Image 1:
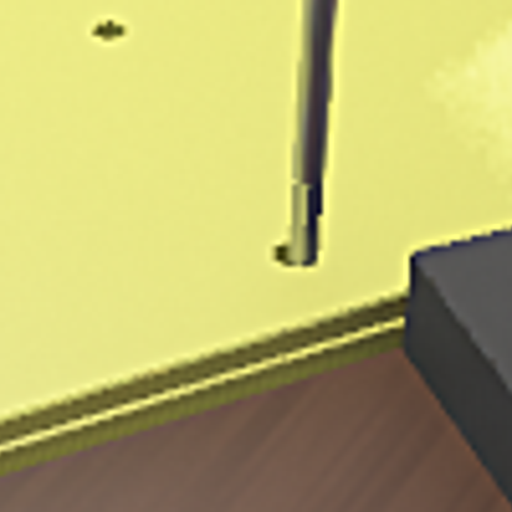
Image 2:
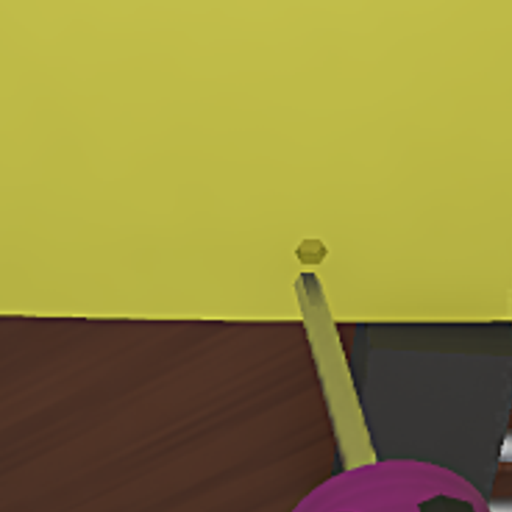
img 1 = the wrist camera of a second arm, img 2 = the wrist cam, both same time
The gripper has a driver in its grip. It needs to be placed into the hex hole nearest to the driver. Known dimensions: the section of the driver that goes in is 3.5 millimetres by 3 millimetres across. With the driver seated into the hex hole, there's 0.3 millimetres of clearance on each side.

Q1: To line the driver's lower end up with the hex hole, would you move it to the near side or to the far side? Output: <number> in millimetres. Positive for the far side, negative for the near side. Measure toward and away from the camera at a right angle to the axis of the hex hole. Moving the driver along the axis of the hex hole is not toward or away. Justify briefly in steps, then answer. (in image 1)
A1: Image 1: leading end at (302, 260), hex hole at (290, 254)
Image 2: leading end at (307, 282), hex hole at (311, 252)
Let g be the gap along the axis, d the offset away from image 1's camera, and s the offset to the right in image 1
s ≈ 1.3 mm
In image 1 it looks -0.5 mm out along the axis: 0.78 g + 0.63 d = -0.5
In image 2 it looks 3.8 mm out along the axis: 0.48 g - 0.68 d + 0.55 s = 3.8
Solving: g = 1.9 mm, d = -3.2 mm
=> 3.2

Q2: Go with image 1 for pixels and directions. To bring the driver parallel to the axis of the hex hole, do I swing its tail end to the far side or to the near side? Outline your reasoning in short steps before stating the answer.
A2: If it were straight, the driver would be seen about 51° from end-on
It's seen about 57° from end-on
Its tail end leans 57 - 51 = 6° to the far side, so its leading end points to the near side
=> Near side
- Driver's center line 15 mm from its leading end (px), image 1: (311, 130)
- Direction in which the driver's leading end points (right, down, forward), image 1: [-0.03, 0.81, 0.58]
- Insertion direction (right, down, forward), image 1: [-0.01, 0.75, 0.66]
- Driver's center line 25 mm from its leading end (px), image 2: (335, 378)
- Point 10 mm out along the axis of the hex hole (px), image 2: (316, 292)
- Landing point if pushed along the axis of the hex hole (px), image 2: (306, 275)
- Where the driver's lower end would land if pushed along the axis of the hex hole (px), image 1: (302, 274)
